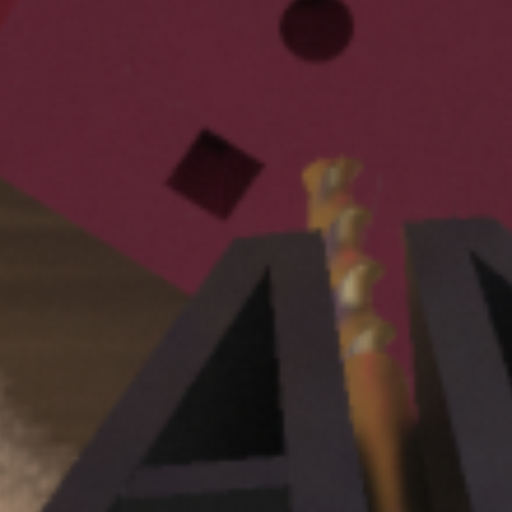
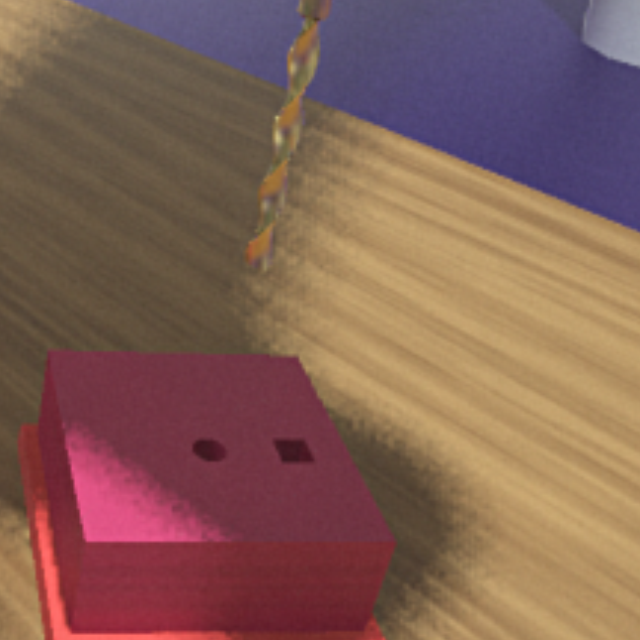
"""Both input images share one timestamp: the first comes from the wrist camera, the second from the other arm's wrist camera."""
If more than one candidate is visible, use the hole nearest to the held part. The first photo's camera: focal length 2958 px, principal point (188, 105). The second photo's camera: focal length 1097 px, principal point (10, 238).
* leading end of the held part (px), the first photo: (332, 170)
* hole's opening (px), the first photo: (316, 27)
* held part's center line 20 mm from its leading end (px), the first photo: (352, 285)
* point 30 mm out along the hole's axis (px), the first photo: (339, 156)
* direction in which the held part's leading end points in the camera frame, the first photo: [-0.01, -0.28, 0.96]
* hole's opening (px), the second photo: (209, 450)
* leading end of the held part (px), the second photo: (256, 264)
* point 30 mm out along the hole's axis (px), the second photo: (249, 276)
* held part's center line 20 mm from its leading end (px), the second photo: (287, 125)
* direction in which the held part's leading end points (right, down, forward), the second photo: [-0.09, 0.87, 0.49]
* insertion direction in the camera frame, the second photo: [-0.09, 0.87, 0.49]
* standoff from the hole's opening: 32.0 mm
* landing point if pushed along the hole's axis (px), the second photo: (213, 451)
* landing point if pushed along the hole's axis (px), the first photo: (309, 31)

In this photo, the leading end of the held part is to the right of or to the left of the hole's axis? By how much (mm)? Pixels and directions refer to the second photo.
0.6 mm right

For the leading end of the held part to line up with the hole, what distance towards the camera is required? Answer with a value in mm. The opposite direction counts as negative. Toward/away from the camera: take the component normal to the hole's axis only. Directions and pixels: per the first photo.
+0.2
